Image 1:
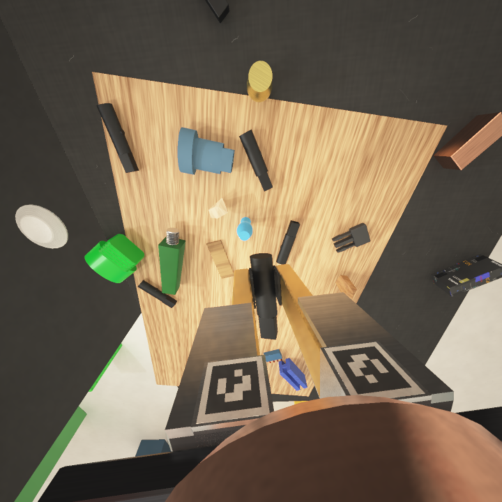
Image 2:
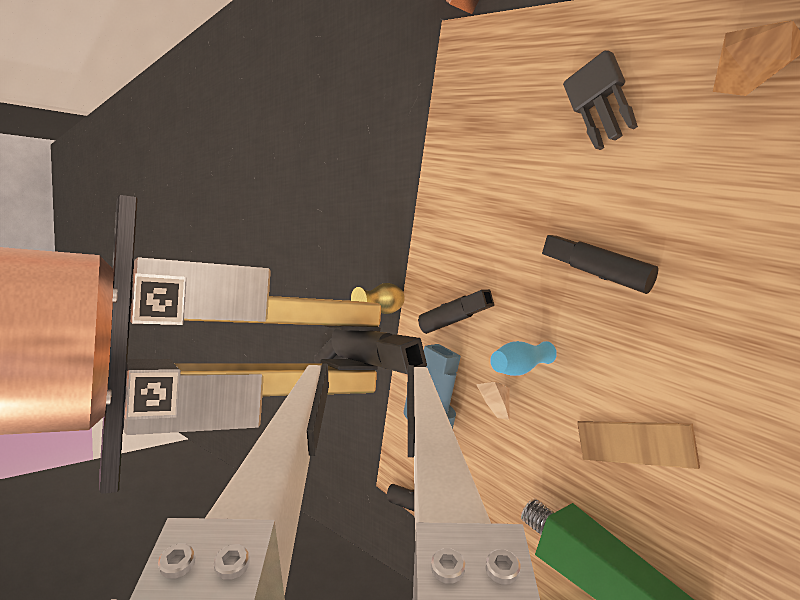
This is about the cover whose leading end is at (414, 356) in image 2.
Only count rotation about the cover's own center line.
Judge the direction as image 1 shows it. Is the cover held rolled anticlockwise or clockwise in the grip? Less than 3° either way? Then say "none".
clockwise

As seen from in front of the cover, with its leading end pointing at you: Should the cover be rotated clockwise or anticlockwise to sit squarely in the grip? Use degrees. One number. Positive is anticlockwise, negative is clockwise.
-19

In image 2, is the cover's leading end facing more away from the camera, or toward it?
toward

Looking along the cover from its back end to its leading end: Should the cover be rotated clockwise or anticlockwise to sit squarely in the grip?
anticlockwise
